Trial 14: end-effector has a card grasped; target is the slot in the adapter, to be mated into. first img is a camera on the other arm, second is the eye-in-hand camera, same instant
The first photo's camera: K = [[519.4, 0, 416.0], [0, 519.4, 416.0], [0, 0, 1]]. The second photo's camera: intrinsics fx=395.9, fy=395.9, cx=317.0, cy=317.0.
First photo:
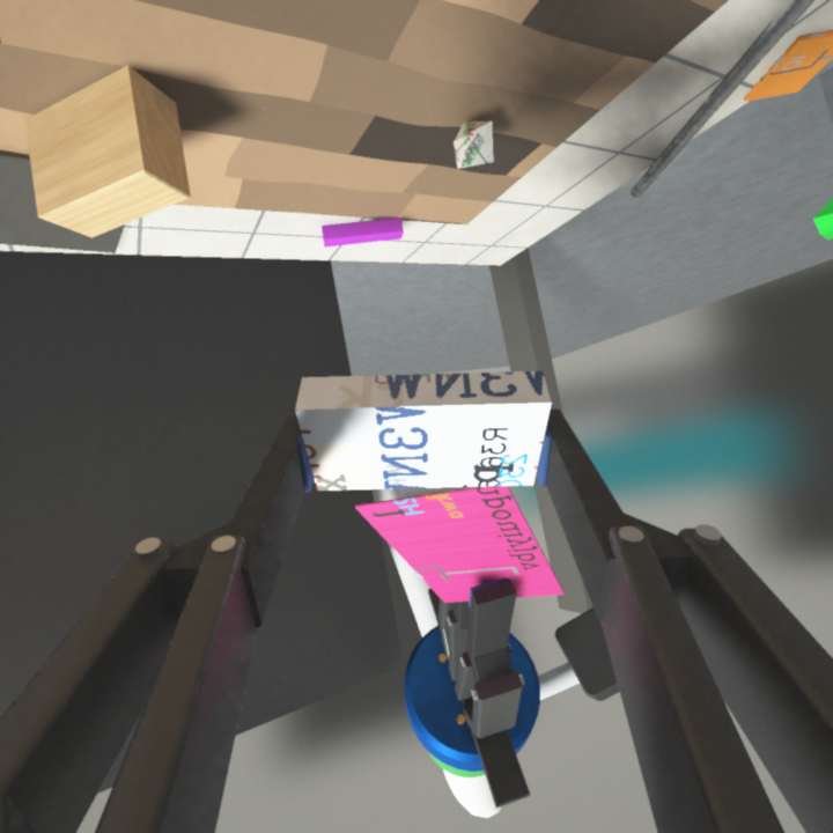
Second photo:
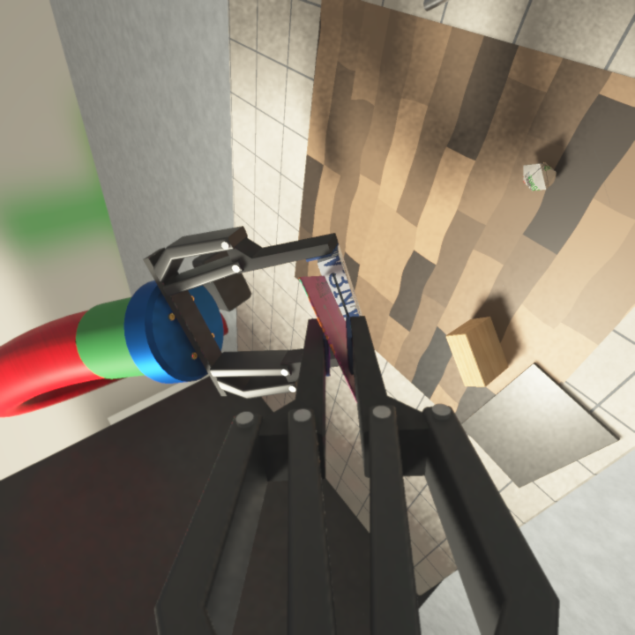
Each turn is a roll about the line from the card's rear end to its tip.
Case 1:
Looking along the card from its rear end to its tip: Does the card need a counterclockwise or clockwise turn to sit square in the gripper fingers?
clockwise
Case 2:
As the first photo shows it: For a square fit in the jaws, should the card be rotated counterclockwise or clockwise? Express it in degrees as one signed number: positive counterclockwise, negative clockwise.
21.6
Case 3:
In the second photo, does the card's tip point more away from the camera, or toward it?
away
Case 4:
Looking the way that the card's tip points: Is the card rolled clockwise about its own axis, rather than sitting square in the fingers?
no
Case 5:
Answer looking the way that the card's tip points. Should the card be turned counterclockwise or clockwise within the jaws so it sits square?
clockwise
